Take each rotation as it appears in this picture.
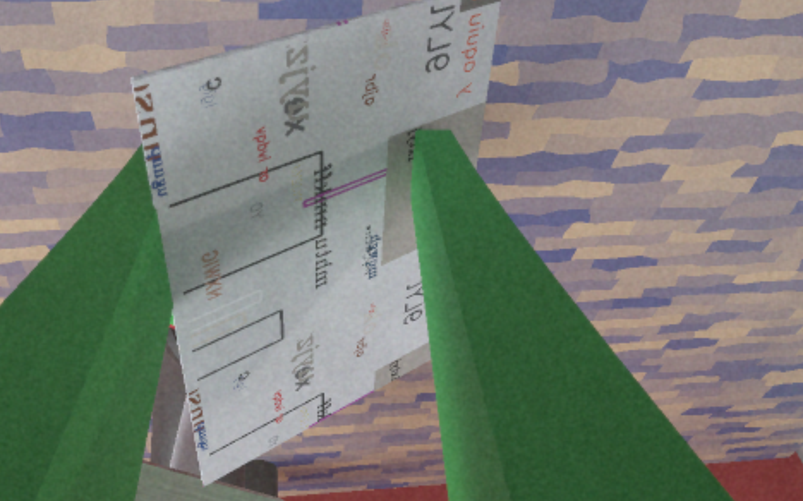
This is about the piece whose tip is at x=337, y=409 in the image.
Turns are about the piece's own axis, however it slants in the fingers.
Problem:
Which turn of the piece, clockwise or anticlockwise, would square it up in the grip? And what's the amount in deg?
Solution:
28.5 degrees clockwise

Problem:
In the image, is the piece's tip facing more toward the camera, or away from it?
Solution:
Away
